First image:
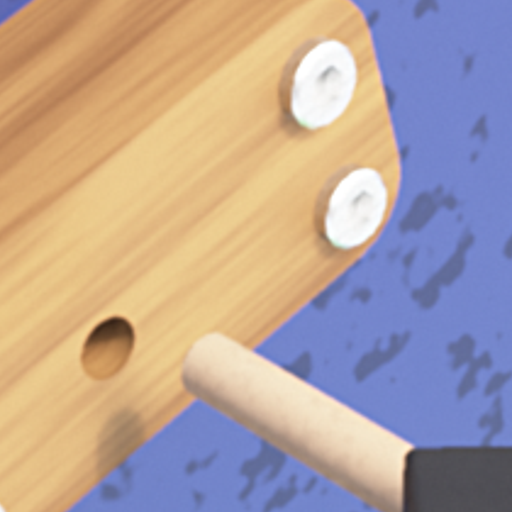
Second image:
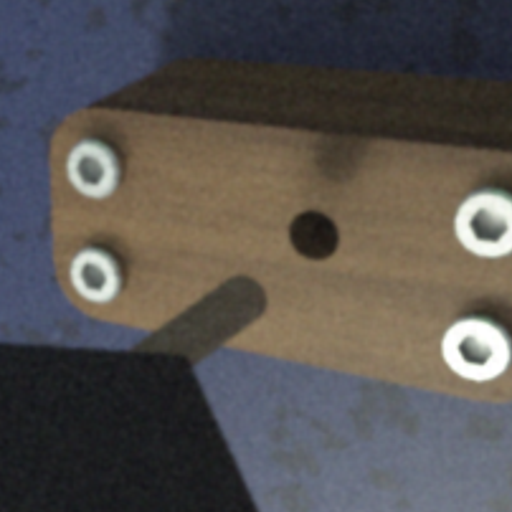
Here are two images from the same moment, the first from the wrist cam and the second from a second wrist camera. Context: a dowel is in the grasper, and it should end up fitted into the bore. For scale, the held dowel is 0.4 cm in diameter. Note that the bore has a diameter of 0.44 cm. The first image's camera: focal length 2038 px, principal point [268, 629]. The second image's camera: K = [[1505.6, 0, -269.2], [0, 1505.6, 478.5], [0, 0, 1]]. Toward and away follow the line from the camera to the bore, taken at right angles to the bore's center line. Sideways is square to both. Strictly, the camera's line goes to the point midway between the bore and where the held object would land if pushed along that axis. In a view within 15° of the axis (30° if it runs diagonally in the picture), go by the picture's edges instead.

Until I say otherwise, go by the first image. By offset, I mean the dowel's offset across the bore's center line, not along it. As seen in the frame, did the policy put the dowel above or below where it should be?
Above
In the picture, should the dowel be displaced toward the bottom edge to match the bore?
Yes
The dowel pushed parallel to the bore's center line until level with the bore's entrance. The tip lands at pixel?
[113, 307]
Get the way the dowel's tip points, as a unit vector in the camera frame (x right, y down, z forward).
[-0.67, -0.47, 0.57]
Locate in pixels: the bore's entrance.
[108, 348]
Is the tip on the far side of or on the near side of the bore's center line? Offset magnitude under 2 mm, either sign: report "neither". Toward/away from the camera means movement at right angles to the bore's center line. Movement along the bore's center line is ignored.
neither
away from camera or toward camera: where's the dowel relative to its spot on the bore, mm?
toward camera, 1.5 mm
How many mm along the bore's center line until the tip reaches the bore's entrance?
8.4 mm
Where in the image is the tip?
[201, 361]
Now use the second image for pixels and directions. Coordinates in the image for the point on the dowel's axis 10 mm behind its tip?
[182, 343]
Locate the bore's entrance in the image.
[313, 235]
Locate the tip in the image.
[246, 296]
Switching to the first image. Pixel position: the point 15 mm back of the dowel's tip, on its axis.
[377, 467]
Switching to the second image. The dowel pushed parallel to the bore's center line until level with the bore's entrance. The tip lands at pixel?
[296, 259]
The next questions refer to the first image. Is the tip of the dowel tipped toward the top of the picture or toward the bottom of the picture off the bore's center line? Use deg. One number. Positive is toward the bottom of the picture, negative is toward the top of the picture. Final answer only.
0
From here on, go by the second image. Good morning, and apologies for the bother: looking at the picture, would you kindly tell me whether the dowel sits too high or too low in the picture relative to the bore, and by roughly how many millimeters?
Too low, by 0.8 mm
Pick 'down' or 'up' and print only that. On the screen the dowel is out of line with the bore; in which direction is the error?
down
